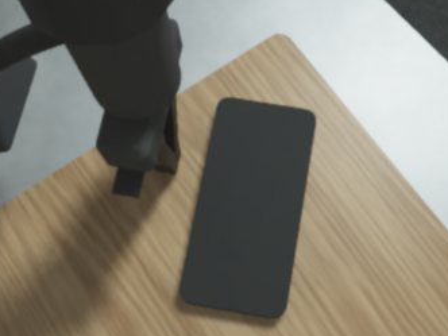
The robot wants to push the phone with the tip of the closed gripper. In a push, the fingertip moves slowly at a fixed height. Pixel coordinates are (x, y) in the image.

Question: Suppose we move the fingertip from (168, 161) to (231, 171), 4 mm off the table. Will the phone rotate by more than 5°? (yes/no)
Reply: yes
